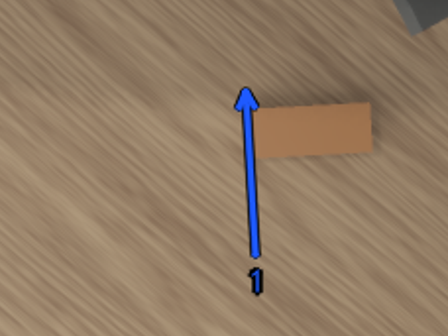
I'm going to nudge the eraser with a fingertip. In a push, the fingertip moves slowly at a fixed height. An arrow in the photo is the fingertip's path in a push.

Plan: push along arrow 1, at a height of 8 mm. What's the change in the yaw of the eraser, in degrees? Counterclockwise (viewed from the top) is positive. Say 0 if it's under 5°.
-51
